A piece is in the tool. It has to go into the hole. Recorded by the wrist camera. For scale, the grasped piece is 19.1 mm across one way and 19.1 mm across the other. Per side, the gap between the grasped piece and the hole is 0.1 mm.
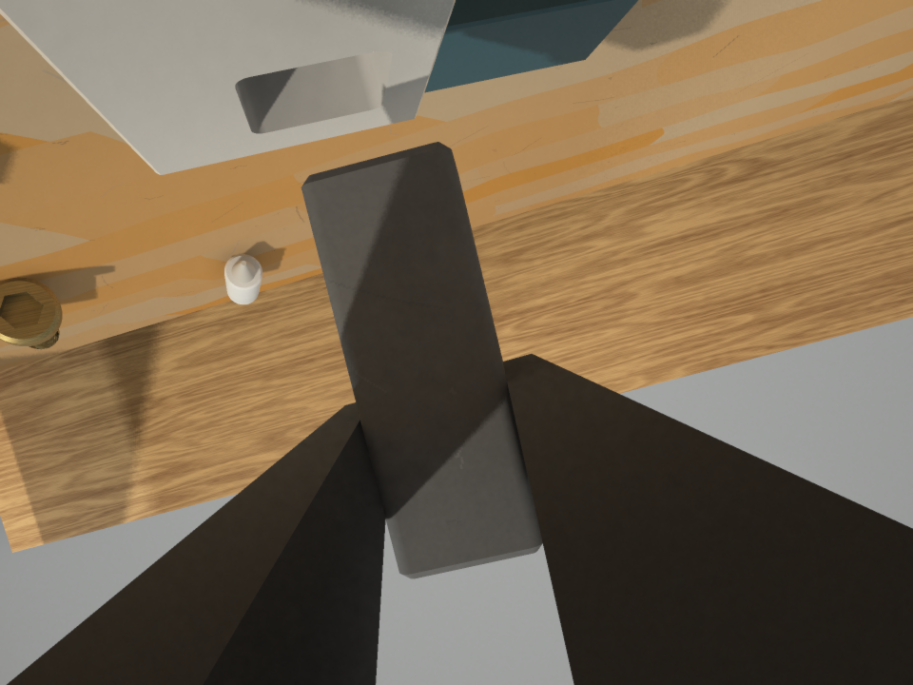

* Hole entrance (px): [316, 95]
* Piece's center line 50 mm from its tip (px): [471, 528]
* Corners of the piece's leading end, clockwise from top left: [306, 175], [439, 140], [449, 169], [339, 197]
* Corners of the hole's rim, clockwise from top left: [232, 80], [393, 48], [382, 107], [252, 135]
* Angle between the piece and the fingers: 75°
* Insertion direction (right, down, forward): [-0.27, -0.96, -0.05]
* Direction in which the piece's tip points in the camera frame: [-0.24, -0.97, -0.07]
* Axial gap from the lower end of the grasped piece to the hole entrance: 12 mm
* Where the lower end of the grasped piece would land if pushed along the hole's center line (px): [359, 84]
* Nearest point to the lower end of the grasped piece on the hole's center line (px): [342, 183]
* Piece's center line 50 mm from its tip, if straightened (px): [485, 526]

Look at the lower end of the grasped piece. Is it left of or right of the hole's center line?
Right

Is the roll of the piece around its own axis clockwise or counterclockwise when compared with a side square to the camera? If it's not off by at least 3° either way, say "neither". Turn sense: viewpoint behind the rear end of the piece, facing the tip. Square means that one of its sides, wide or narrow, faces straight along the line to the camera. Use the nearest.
Counterclockwise

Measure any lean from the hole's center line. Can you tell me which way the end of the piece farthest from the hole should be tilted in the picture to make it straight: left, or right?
Right

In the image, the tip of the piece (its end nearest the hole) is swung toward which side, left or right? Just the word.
right

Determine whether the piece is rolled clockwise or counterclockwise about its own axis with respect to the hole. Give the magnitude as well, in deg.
Counterclockwise, 14°

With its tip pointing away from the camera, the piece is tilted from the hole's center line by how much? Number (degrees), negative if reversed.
-1

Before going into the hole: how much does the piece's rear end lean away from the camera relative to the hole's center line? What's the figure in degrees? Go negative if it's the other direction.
1
